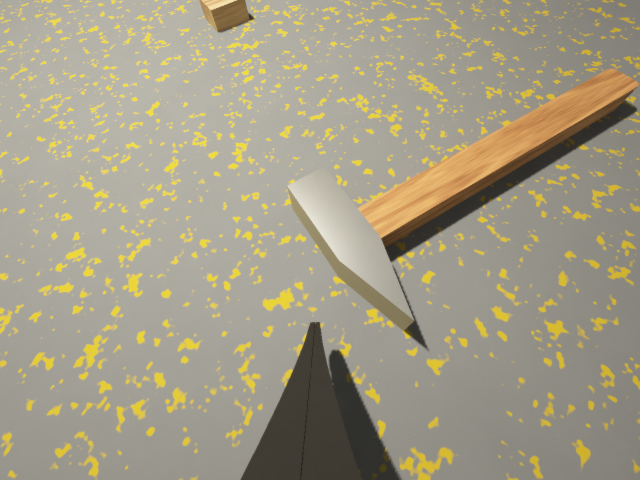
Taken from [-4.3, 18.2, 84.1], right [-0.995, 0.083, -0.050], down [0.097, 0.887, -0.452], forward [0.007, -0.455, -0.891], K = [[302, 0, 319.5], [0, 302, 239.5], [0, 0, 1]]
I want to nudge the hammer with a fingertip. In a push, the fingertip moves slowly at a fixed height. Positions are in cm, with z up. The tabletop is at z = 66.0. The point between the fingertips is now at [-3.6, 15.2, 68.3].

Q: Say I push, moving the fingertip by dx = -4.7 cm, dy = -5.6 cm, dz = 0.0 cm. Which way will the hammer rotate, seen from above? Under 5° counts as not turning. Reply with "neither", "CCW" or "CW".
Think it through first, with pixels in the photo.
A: The push goes from [315, 328] to [387, 224].
In the photo, it goes mostly up.
The center of mass is at [365, 224]. Projected to the push's height, it's at [367, 216].
The push's line passes right of the center of mass.
Pushing up, right of the center of mass, turns it counterclockwise.
Answer: CCW
